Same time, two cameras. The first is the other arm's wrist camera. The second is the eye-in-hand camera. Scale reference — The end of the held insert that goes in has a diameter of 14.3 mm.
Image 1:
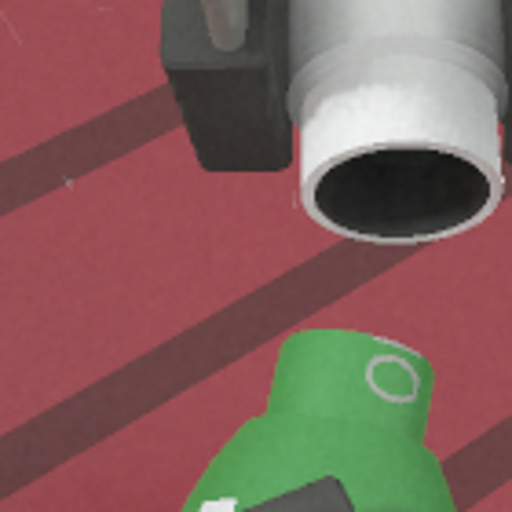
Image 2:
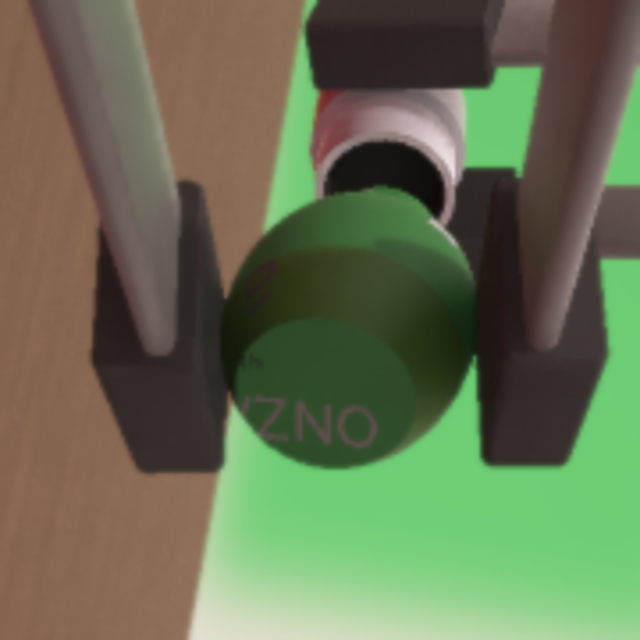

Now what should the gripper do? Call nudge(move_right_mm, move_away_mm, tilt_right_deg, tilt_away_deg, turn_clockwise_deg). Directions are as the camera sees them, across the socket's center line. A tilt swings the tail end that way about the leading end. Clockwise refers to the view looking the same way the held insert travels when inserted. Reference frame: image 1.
nudge(4.6, 1.2, 12, -5, 0)
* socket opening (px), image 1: [402, 195]
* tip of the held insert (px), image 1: [358, 357]
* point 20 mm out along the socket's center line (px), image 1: [410, 382]
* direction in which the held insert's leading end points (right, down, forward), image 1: [0.16, -0.89, 0.42]
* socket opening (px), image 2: [384, 195]
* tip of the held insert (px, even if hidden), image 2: [384, 239]
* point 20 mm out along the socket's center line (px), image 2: [378, 279]
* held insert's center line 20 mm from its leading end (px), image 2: [359, 305]
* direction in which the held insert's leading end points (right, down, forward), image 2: [0.14, -0.57, 0.81]
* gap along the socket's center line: 18 mm
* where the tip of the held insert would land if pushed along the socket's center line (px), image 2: [389, 165]
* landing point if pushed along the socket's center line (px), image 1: [355, 190]
